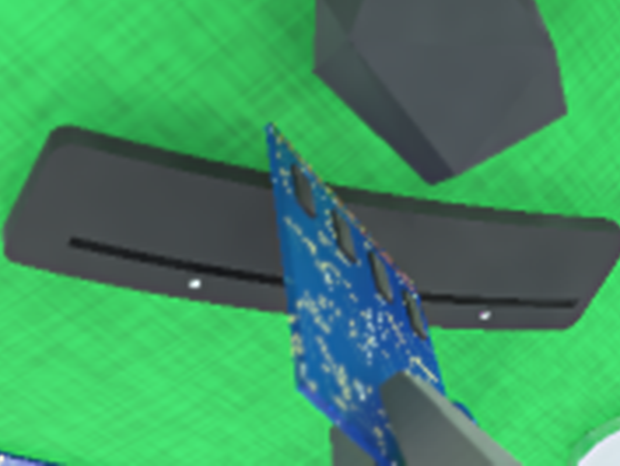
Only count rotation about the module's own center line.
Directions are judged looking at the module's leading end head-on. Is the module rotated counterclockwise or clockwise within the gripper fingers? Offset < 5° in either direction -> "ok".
Counterclockwise
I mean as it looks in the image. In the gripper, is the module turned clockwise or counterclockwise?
Clockwise
